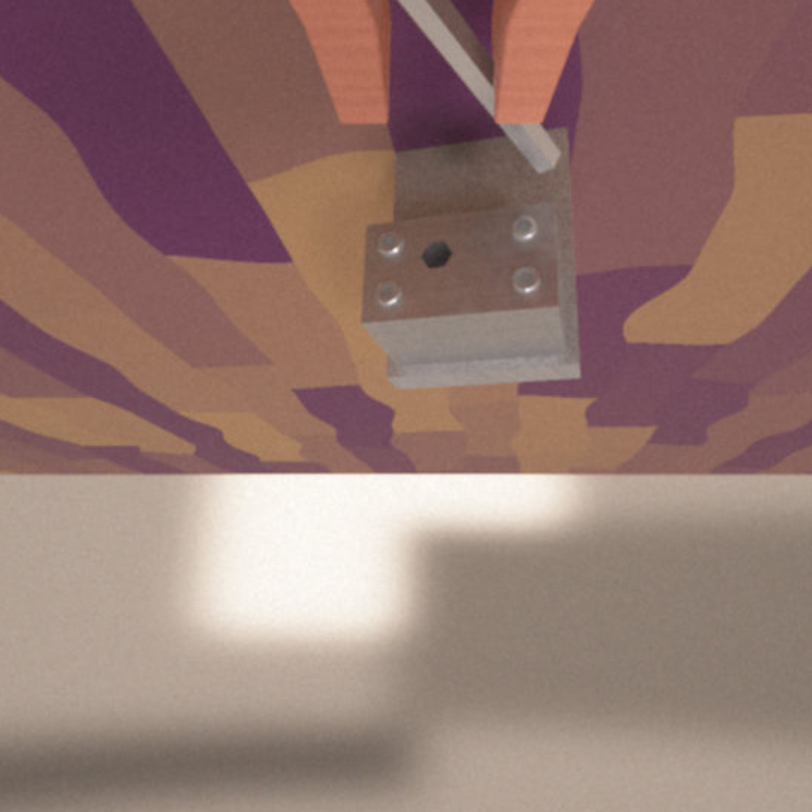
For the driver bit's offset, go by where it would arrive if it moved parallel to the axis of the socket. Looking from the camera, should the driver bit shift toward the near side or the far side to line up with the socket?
Near side
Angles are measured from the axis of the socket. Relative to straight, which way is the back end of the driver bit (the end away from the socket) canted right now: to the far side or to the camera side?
Far side
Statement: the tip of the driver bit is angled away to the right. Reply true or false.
true
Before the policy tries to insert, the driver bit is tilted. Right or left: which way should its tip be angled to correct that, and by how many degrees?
Left, 19 degrees
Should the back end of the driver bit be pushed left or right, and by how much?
Right, 19°
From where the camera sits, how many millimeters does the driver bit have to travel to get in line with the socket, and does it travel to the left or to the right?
24.3 mm, to the left
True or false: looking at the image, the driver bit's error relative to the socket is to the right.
True
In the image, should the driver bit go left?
Yes
